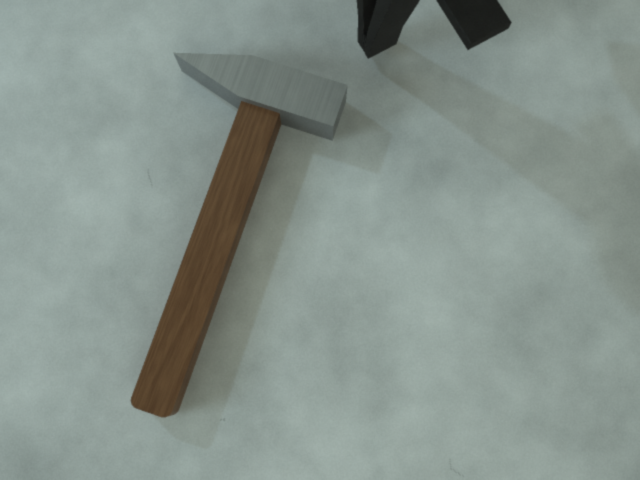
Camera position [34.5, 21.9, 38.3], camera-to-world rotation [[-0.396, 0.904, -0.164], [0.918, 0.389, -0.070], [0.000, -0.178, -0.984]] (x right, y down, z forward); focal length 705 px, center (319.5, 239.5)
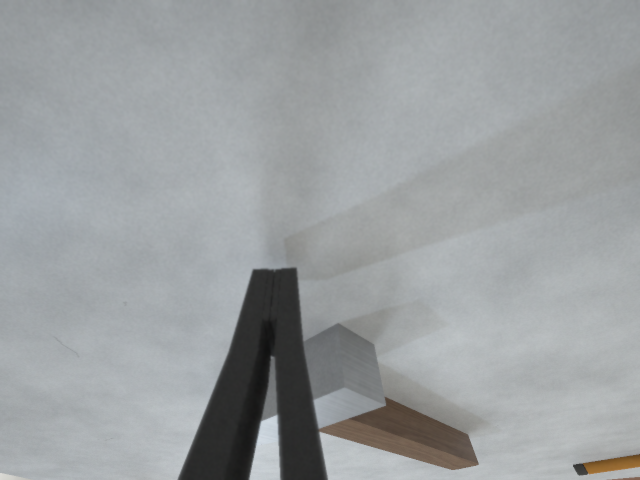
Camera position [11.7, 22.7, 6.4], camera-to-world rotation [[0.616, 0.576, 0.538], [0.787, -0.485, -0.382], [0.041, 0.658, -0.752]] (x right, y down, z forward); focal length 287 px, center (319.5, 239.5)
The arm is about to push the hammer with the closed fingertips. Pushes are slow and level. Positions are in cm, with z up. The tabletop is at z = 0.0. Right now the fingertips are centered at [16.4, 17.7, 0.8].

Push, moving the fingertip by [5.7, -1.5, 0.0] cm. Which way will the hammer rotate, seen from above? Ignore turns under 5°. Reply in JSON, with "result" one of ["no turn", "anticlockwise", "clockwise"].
{"result": "clockwise"}
